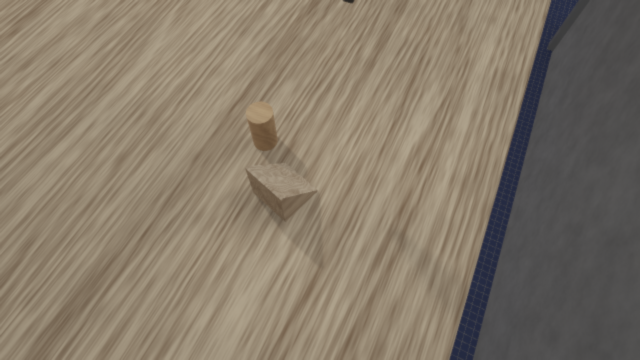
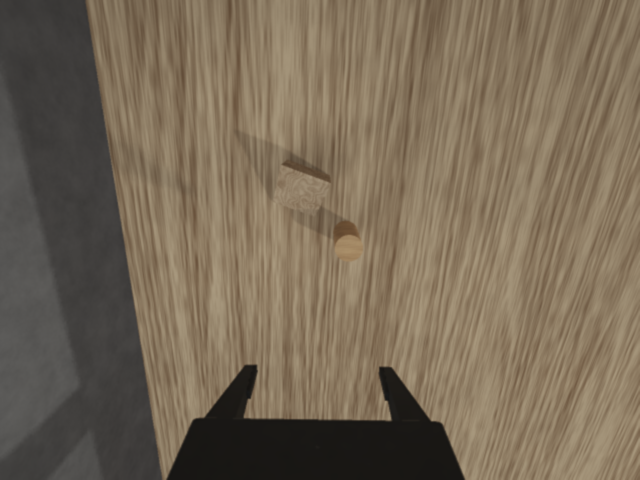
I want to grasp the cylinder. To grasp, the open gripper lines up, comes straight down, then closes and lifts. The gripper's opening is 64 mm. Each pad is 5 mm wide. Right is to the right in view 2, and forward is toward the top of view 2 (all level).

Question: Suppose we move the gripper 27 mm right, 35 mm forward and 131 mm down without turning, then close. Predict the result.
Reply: It's held firmly, and lifts cleanly.

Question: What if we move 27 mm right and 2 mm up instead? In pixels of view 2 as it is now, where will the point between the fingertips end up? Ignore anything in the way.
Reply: [369, 370]

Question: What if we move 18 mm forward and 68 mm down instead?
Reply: [319, 280]

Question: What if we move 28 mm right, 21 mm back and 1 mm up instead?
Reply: [369, 402]

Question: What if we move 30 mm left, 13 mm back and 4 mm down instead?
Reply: [263, 383]

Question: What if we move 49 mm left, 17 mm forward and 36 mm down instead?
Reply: [240, 304]

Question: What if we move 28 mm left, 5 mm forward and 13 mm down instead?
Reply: [268, 345]

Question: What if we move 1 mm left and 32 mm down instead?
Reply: [317, 332]

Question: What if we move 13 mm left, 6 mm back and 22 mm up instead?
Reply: [289, 411]
